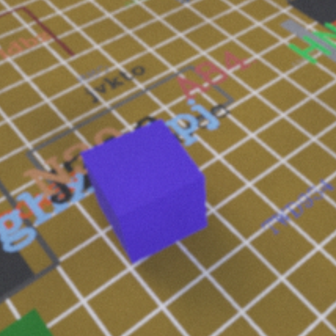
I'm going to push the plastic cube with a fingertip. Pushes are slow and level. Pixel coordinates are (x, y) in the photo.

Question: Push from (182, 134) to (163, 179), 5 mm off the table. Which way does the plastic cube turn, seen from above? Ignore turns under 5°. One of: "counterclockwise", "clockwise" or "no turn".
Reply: no turn
